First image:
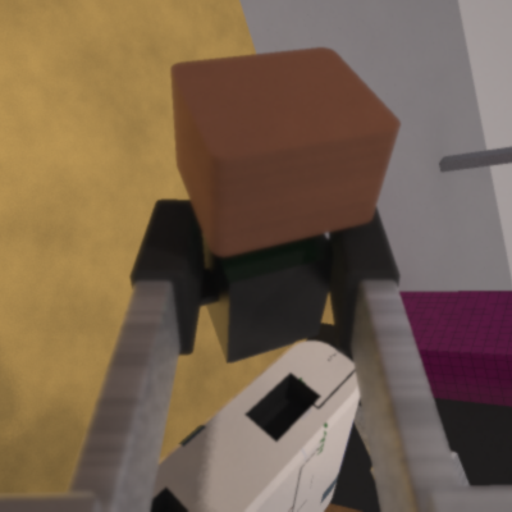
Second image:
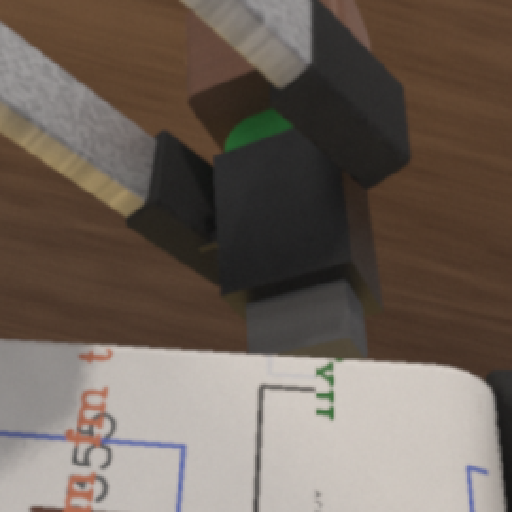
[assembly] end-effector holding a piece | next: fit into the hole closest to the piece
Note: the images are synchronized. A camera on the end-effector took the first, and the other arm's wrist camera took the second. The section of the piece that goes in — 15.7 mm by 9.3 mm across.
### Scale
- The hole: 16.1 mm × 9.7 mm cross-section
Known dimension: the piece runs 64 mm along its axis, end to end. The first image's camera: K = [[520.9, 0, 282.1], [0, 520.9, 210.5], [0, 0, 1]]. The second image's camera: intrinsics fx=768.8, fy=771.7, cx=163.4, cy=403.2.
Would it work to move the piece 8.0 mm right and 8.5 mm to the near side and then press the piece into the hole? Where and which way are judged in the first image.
No. Swing the piece's rear end 8° to the far side, pivoting on its tip. Twist it 26° counterclockwise, as seen from its rear end. Then make that move, and slide it straight in.

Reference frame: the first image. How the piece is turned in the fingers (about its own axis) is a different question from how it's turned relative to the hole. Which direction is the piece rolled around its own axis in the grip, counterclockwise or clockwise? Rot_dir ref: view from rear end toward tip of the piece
Counterclockwise

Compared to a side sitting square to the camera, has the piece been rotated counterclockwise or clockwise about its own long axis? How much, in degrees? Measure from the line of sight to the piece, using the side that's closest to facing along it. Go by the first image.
Counterclockwise, 25°

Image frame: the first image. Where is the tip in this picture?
(256, 337)

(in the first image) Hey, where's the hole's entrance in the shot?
(283, 405)

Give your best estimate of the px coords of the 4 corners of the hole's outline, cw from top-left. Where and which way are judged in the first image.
(244, 414), (290, 372), (321, 396), (276, 442)

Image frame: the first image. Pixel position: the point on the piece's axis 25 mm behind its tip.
(263, 267)

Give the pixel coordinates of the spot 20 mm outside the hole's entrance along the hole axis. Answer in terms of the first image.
(292, 348)

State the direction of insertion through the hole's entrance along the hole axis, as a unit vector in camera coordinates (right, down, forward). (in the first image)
[-0.08, 0.81, 0.58]

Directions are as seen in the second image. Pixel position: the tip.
(308, 359)

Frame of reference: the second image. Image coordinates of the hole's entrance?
(304, 395)

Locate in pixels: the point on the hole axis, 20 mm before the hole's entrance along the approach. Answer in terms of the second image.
(305, 270)

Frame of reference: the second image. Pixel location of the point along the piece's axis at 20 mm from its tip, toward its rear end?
(298, 244)

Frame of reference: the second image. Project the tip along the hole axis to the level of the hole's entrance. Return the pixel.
(308, 432)

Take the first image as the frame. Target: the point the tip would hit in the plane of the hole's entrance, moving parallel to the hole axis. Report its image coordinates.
(253, 370)

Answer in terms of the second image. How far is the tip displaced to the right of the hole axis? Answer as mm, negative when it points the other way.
+0.6

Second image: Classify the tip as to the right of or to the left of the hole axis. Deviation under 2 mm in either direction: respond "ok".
ok
